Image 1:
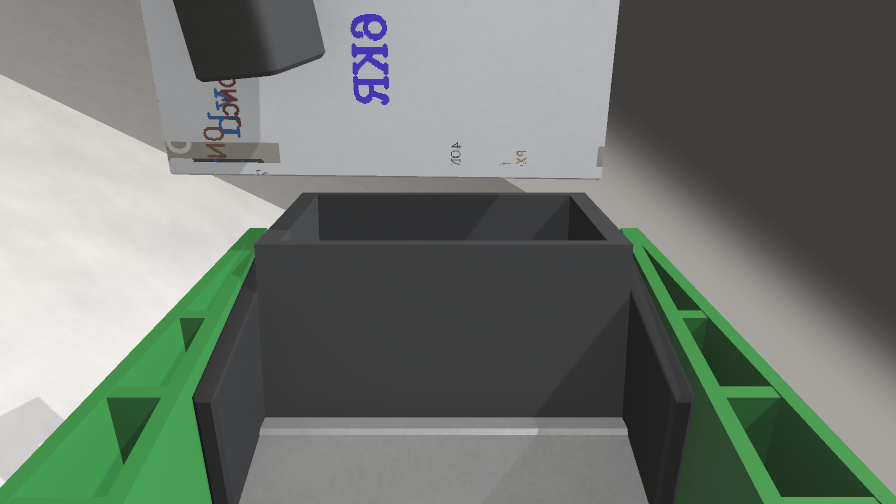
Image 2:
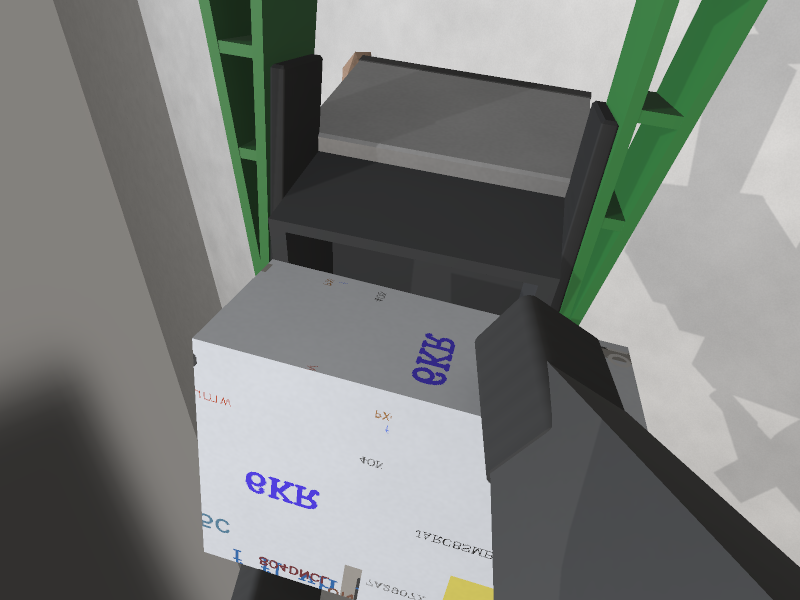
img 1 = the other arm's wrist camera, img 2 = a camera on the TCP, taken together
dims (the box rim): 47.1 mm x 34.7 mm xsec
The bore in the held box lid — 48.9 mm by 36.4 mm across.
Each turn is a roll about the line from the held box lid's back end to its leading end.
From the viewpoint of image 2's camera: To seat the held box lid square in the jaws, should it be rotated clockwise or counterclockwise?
clockwise
